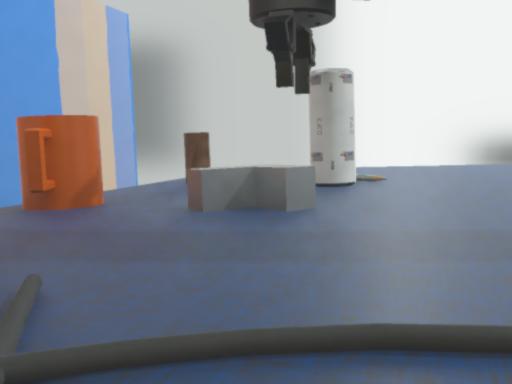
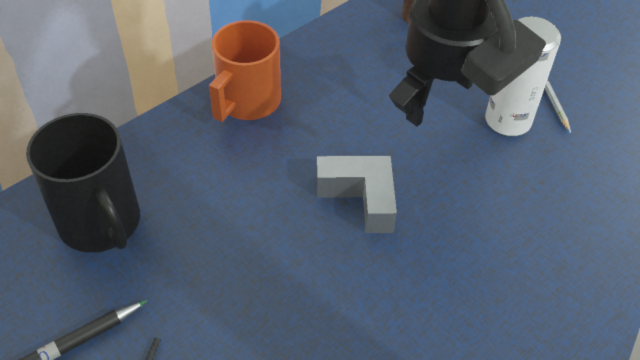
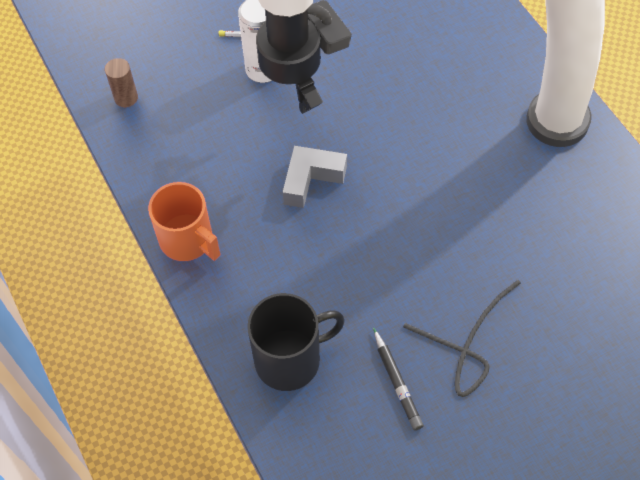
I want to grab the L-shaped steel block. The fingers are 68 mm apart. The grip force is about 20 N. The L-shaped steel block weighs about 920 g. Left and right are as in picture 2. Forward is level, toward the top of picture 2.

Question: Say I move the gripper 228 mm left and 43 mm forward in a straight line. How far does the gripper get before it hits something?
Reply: All the way
